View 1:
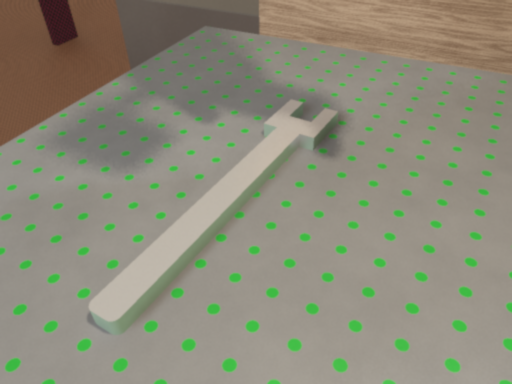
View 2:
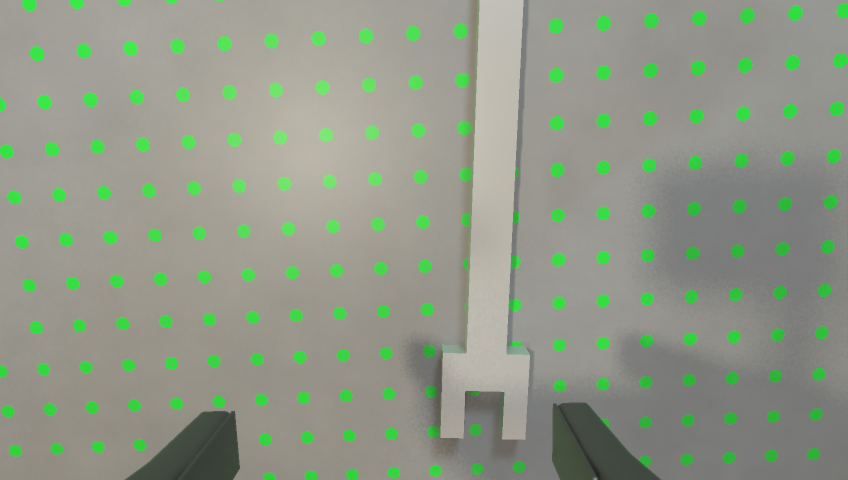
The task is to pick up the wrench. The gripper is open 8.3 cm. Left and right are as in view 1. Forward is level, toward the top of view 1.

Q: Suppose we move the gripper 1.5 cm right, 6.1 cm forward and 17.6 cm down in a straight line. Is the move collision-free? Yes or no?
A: No
